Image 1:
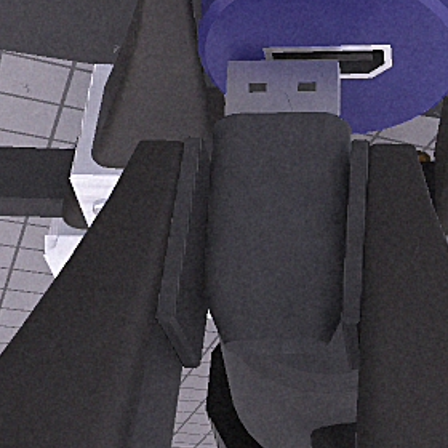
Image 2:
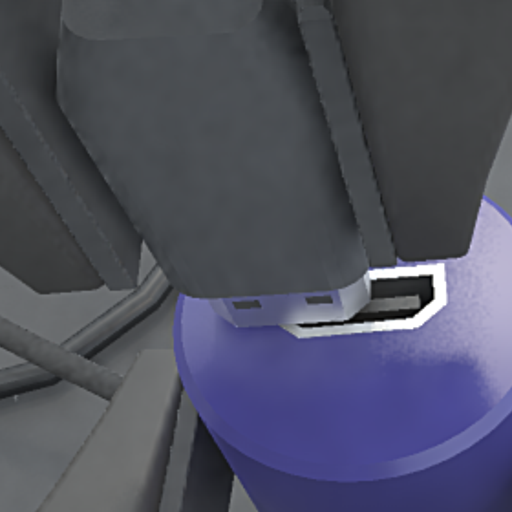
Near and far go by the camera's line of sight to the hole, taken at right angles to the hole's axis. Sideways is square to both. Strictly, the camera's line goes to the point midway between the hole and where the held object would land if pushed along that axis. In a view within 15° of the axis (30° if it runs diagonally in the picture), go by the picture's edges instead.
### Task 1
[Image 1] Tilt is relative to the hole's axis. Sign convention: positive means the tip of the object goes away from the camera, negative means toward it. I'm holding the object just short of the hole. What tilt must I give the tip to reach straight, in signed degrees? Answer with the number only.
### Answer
6
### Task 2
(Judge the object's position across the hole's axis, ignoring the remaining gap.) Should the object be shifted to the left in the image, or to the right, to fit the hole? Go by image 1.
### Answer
It should be shifted to the right.
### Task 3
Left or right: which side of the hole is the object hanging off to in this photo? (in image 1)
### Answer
left
